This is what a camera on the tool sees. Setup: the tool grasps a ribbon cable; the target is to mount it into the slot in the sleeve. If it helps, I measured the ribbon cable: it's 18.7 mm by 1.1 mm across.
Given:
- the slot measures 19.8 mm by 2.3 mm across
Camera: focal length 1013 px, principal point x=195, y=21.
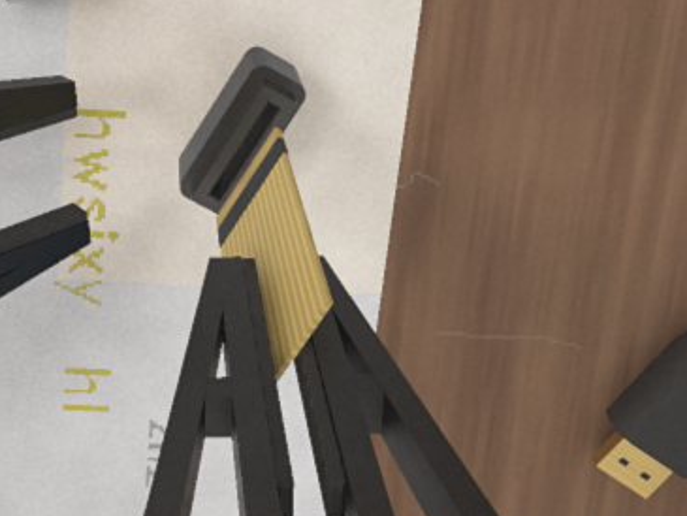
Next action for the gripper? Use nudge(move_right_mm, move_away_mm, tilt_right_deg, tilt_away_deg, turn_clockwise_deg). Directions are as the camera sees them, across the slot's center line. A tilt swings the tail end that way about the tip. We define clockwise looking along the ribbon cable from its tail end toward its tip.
nudge(0.1, -0.1, 0, 0, 0)
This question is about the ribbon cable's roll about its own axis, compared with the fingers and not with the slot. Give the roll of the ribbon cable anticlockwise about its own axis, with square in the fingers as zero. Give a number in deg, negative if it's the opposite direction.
-30.8
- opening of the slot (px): x=244, y=153
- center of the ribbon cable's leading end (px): x=248, y=174
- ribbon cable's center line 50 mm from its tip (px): x=284, y=354
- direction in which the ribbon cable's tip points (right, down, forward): [-0.04, -0.28, 0.96]
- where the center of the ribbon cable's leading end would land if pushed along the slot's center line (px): x=244, y=153
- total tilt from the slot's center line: 0.0°
